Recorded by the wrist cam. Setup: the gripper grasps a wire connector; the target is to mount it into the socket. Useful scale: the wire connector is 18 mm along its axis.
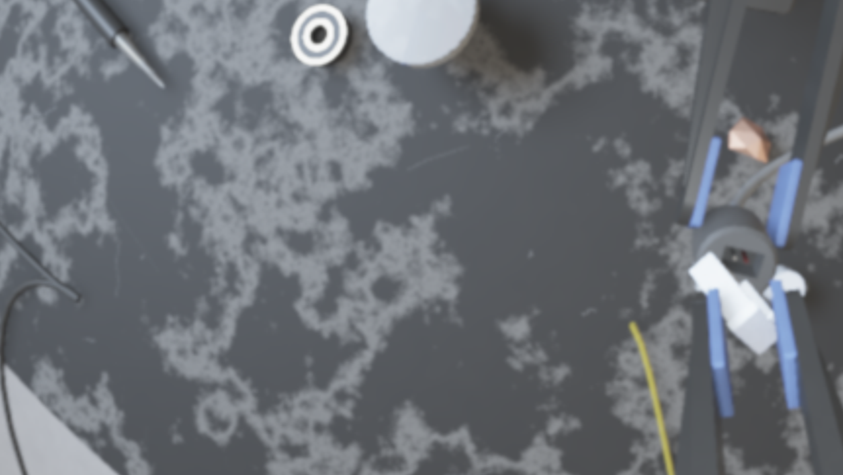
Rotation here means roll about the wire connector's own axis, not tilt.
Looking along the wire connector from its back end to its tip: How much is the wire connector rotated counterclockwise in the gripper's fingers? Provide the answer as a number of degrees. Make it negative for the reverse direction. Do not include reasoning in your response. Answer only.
26

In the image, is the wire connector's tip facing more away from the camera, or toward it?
Away

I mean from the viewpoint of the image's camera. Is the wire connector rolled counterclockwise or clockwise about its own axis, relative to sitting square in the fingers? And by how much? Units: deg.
Counterclockwise, 26°
